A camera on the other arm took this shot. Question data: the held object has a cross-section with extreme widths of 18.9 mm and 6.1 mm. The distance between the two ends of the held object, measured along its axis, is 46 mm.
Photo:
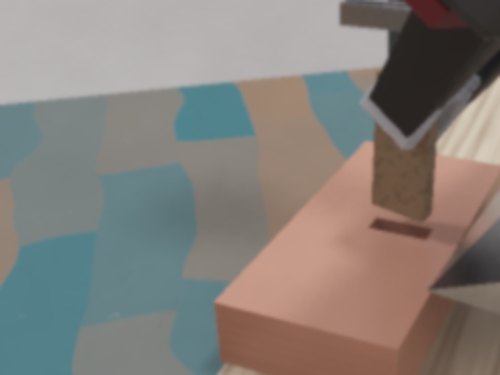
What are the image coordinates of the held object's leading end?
(401, 209)
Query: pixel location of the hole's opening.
(400, 228)
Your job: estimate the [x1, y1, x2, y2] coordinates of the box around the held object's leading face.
[371, 196, 431, 223]
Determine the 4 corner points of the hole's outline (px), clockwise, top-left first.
(376, 217), (433, 228), (426, 240), (367, 227)
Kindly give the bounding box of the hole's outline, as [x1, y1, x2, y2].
[367, 217, 433, 240]
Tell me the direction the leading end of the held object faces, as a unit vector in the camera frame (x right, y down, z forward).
[-0.05, 0.91, 0.40]
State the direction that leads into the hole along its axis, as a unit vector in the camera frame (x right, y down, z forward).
[-0.01, 0.92, 0.39]
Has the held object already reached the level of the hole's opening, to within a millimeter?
no
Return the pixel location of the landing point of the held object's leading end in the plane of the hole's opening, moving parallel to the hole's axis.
(401, 228)
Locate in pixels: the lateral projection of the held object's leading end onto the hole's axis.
(400, 209)
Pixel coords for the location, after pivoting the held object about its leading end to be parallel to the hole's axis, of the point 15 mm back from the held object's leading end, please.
(401, 167)
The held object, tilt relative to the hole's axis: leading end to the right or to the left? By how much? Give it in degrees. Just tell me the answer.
2.6° left
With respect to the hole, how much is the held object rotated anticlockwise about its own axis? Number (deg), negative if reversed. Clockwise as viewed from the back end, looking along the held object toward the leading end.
-10.1
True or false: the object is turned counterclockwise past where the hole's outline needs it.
False
